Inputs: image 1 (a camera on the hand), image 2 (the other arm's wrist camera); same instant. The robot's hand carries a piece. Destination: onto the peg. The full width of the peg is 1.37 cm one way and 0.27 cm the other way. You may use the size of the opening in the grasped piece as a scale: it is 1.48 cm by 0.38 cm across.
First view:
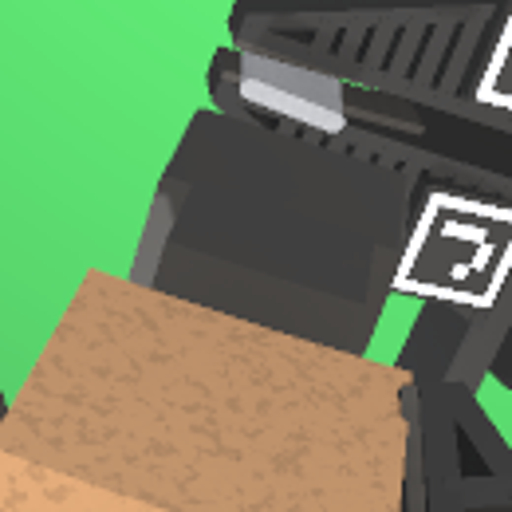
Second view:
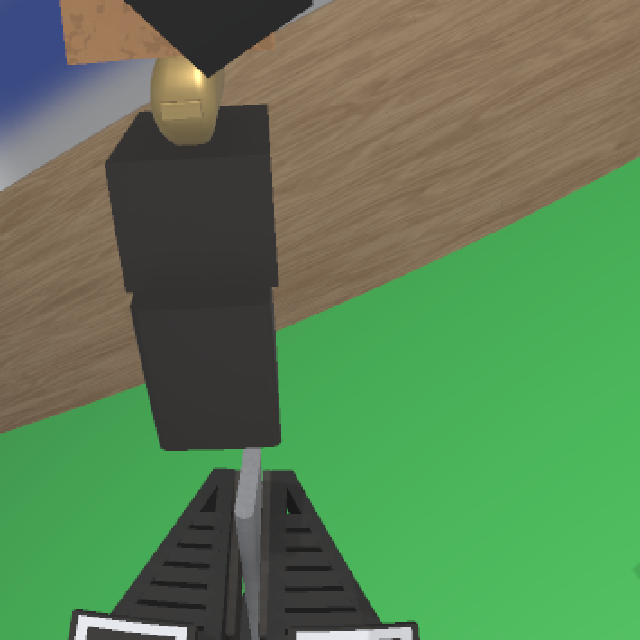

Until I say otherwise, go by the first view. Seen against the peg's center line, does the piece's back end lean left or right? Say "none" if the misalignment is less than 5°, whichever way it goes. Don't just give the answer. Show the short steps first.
Leading end at (286, 192)
50 mm back along its center line: (204, 455)
If it were straight, that would be at (288, 455)
The difference has a component of 83.9 px left
At about 13.21 px/mm, that's 83.9 / 13.21 = 6.4 mm
Its back end leans asin(6.4 / 50) = 7° that way, so its leading end points right
Answer: left

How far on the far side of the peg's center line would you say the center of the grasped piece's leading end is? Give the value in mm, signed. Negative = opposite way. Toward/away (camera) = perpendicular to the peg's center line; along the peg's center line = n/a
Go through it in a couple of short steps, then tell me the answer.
The first view: leading end at (286, 192), peg at (292, 106)
The second view: leading end at (223, 381), peg at (248, 480)
Let g be the gap along the axis, d the offset away from the first view's camera, and s the offset to the right in the first view
s ≈ -0.8 mm
In the first view it looks 9.6 mm out along the axis: 0.36 g + 0.93 d + 0.01 s = 9.6
In the second view it looks 12.5 mm out along the axis: 0.57 g - 0.21 d - 0.79 s = 12.5
Solving: g = 21.6 mm, d = 2.0 mm
Answer: 2.0

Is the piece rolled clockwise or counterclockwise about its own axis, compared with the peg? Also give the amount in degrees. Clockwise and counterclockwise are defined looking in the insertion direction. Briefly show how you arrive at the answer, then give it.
Across its leading end, its midline runs from (180, 156) to (393, 226)
Matched to the peg, that would run from (184, 146) to (388, 236)
So it's rolled about 7° counterclockwise
Answer: 7° counterclockwise

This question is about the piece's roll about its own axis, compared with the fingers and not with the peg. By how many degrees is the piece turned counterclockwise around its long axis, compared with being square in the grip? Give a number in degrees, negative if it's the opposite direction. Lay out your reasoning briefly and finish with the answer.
Across its leading end, its midline runs from (180, 156) to (393, 226)
Square in the fingers, that would run from (176, 186) to (399, 196)
So it's rolled about 18° clockwise
Answer: -18
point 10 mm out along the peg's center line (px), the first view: (292, 136)
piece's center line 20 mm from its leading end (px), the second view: (206, 238)
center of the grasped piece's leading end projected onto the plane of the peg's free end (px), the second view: (233, 479)
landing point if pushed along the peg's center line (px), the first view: (286, 120)

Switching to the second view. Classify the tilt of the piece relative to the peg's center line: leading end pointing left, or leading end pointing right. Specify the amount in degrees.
2° right

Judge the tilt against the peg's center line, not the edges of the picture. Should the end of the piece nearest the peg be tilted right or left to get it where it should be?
left
